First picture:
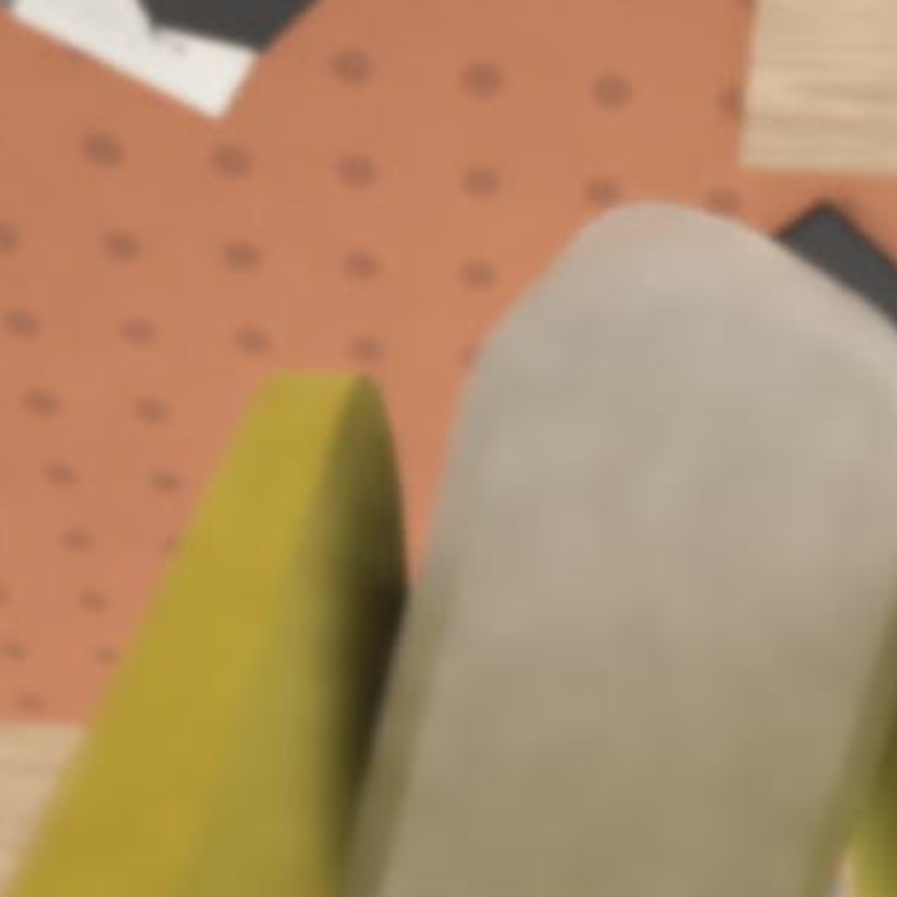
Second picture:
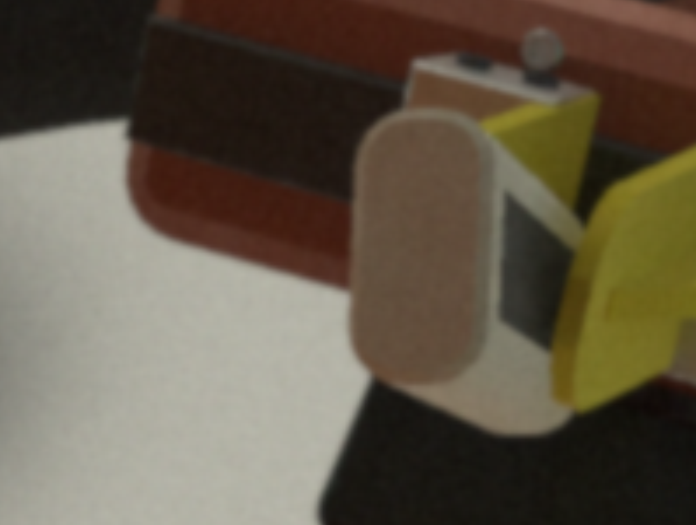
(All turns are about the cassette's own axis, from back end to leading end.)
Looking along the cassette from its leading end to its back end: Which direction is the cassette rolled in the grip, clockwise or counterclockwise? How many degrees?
15° counterclockwise
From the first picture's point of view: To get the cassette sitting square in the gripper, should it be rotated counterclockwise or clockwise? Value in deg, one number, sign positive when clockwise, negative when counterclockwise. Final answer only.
-15
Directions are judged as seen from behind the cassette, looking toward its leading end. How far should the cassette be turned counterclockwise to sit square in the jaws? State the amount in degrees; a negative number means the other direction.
+15
